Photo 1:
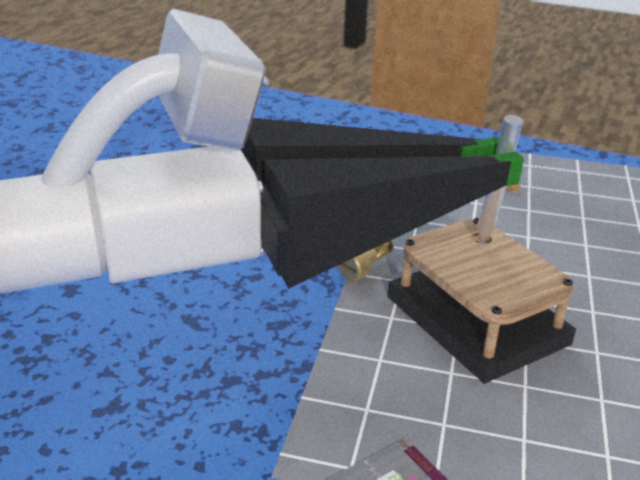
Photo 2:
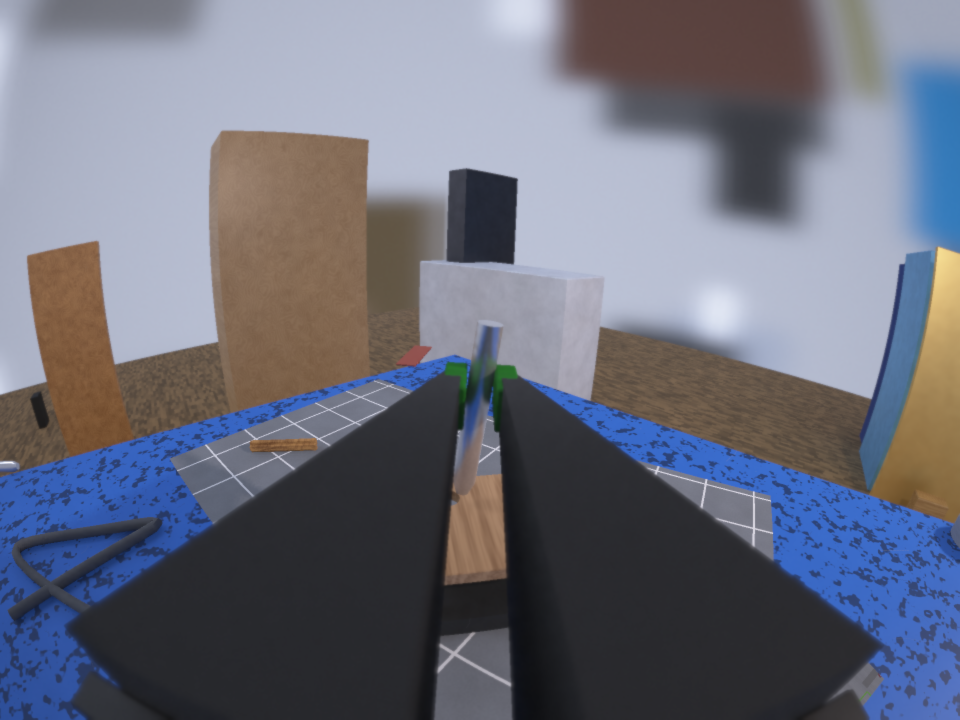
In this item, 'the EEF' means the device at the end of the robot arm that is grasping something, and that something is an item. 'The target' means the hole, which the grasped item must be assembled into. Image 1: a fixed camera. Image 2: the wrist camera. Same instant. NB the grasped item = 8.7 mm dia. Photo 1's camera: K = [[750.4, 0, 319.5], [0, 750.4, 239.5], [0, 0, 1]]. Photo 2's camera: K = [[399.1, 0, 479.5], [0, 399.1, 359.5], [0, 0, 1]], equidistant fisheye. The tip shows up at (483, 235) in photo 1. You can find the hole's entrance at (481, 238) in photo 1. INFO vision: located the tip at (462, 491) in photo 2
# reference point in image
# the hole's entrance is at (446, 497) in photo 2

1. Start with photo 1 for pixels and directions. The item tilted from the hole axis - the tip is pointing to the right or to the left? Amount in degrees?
left, 4 degrees

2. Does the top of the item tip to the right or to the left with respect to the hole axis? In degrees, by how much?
right, 4 degrees

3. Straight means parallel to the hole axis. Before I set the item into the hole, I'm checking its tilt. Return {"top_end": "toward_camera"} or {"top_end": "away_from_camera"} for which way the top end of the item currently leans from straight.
{"top_end": "toward_camera"}

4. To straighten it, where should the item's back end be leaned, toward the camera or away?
It should be leaned away from the camera.

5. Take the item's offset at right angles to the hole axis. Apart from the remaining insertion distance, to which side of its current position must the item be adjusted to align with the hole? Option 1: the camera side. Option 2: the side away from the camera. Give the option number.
2

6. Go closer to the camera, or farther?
Farther.

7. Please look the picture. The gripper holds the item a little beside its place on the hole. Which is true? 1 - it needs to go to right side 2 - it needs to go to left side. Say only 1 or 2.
2

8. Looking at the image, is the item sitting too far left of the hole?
No
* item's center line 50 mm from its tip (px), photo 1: (505, 151)
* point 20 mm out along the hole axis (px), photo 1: (487, 205)
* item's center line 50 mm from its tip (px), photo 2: (482, 372)
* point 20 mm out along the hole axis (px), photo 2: (445, 456)
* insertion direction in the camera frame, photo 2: [-0.03, 0.95, 0.31]
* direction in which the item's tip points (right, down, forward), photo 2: [-0.15, 0.94, 0.31]
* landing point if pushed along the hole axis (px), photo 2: (461, 503)
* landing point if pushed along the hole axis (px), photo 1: (482, 245)
